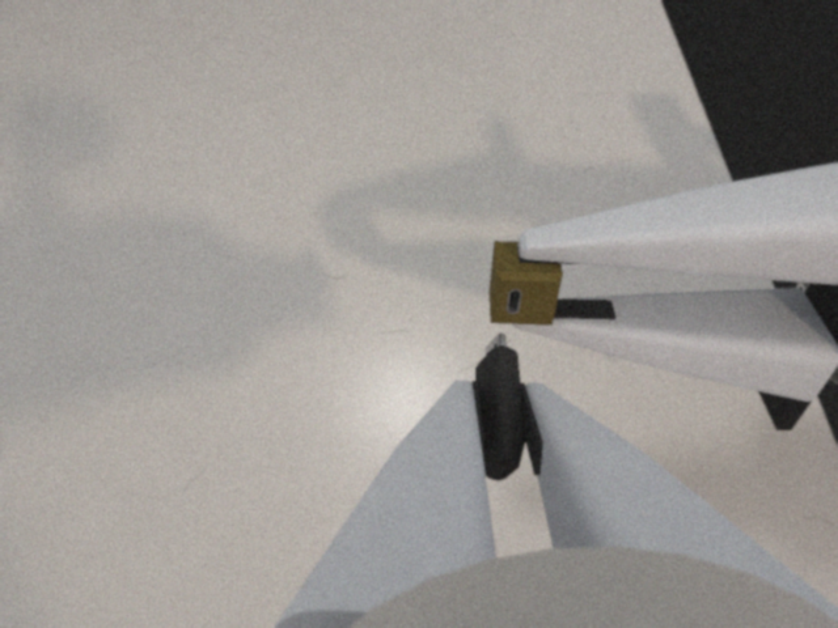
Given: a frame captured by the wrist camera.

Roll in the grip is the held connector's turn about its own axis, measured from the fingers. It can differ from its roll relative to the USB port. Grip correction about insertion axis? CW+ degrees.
-28°
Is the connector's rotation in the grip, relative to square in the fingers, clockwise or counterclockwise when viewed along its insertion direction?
Clockwise
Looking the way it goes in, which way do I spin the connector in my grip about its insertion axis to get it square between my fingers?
Counterclockwise
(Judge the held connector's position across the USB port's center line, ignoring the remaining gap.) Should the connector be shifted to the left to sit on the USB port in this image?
No
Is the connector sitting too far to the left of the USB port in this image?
Yes
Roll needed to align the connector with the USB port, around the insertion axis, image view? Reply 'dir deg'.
ccw 28
